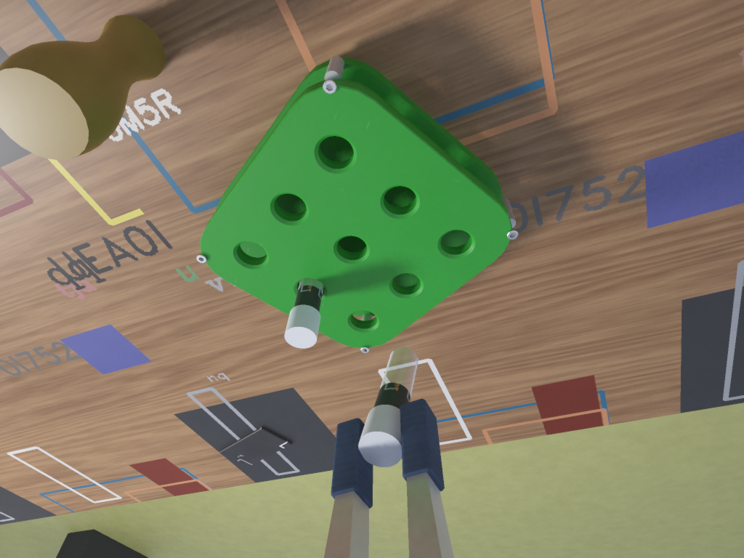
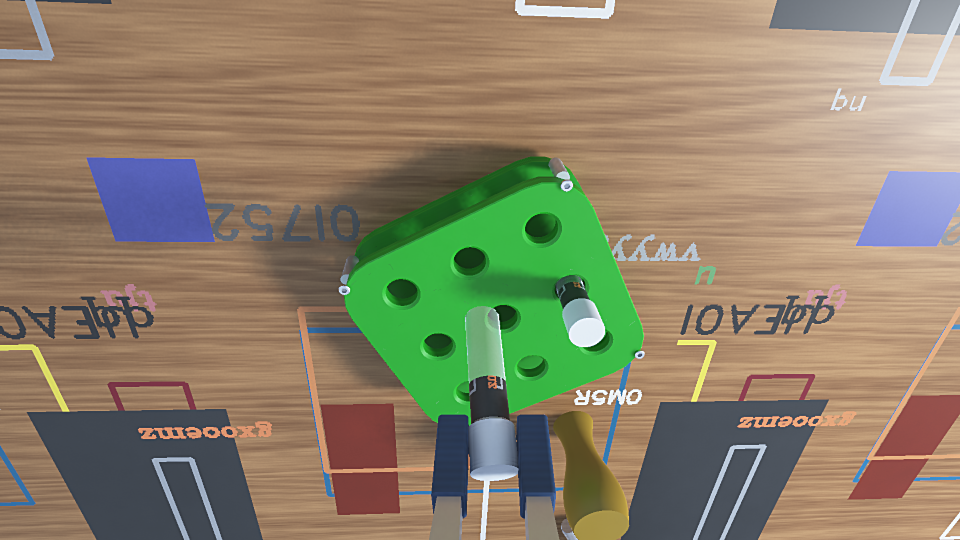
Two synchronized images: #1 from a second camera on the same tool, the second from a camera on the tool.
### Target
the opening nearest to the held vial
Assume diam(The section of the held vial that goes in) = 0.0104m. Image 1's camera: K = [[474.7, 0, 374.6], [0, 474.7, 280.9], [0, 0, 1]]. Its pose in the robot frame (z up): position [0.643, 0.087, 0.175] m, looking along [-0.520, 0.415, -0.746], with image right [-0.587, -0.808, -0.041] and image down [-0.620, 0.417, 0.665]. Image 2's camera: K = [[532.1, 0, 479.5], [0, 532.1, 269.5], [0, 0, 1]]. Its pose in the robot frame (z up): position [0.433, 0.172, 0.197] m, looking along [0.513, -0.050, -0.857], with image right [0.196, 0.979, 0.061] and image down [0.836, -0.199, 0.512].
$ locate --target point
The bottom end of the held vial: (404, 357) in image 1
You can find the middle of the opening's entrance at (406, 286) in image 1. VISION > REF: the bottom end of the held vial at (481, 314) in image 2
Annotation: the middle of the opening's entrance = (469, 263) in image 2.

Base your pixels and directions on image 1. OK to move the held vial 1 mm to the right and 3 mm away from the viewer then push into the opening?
Not yet. That move goes the wrong way. Swing the held vial's back end 8° to the right and 19° away from the viewer, pivoting on its leading end. Move the held vial 1 mm to the right and 3 mm toward the viewer. Then guide it straight in.
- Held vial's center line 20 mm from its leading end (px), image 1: (396, 390)
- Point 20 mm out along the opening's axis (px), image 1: (406, 320)
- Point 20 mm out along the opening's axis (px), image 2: (472, 293)
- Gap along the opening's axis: 36 mm
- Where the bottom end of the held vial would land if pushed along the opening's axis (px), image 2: (475, 257)
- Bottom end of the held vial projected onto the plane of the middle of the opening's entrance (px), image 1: (403, 291)
